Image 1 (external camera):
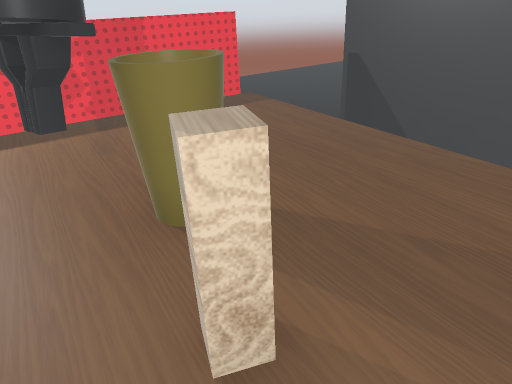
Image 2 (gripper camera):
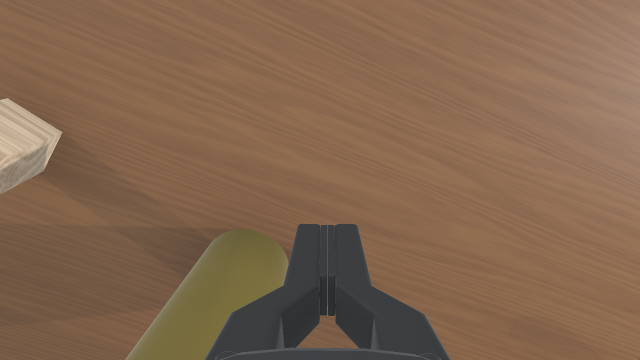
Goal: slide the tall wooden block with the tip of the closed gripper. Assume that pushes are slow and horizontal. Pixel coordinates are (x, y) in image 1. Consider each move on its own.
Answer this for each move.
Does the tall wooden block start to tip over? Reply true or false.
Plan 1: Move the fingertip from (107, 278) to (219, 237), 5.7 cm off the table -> true
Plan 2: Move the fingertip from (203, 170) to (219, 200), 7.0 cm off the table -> true
